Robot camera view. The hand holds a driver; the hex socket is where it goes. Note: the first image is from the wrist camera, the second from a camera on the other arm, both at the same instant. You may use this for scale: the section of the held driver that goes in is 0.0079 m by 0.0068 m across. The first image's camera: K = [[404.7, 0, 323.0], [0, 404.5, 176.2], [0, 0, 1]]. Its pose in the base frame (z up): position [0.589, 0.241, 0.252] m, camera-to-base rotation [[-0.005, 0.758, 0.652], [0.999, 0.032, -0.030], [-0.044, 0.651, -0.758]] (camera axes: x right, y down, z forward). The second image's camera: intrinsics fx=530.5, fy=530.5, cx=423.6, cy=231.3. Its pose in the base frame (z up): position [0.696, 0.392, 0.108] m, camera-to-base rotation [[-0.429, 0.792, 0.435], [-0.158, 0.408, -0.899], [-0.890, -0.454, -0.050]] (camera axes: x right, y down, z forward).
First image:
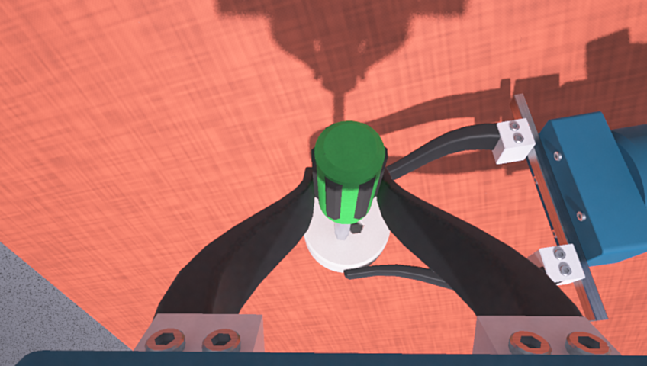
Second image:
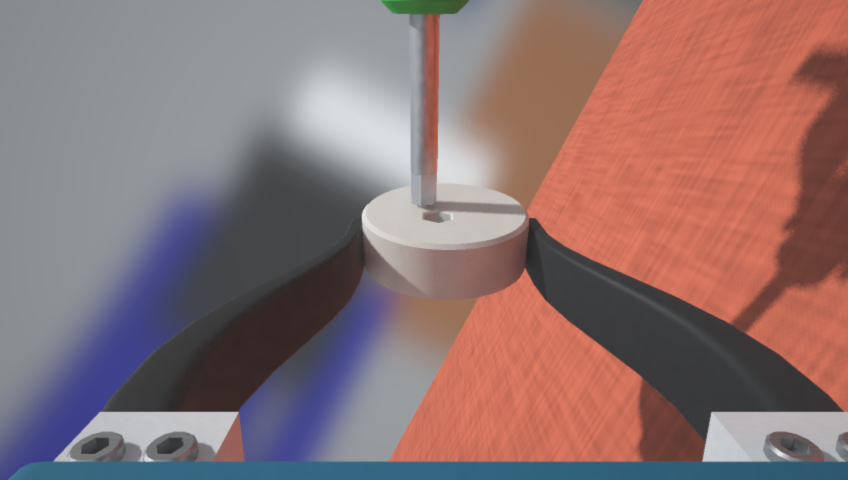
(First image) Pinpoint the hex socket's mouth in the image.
(355, 226)
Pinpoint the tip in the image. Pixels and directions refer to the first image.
(341, 234)
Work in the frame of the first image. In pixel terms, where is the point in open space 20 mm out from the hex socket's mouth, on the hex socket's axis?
(358, 214)
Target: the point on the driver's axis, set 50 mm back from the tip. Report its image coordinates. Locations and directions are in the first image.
(344, 203)
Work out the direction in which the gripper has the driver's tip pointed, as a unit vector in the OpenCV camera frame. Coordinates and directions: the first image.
[0.01, 0.40, 0.92]
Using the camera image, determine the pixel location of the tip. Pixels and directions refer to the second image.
(423, 202)
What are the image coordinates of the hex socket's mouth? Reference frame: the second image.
(437, 216)
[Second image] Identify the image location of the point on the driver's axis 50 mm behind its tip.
(424, 24)
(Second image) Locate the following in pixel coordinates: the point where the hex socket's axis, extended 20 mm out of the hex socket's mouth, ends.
(438, 147)
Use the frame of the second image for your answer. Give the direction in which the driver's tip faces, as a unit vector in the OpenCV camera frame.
[0.00, 0.91, 0.41]
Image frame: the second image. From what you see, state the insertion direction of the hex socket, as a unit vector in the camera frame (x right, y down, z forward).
[0.00, 0.91, 0.41]
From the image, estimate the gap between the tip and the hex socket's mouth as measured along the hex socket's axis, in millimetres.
0.8 mm
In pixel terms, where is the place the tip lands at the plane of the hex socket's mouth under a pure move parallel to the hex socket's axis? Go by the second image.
(423, 205)
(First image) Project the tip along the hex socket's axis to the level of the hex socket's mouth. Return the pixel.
(341, 234)
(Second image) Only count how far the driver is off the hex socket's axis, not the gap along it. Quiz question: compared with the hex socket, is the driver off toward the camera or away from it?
Away from it
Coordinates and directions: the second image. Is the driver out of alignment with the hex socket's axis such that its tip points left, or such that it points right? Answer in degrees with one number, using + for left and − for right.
0
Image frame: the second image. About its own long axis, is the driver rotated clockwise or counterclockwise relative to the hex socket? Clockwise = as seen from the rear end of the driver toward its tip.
Clockwise
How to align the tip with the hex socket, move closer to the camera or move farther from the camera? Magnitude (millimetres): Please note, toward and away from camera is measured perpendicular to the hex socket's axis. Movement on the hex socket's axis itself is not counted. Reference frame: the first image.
Farther, 6.2 mm
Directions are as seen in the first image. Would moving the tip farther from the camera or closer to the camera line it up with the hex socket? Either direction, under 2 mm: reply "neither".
Farther
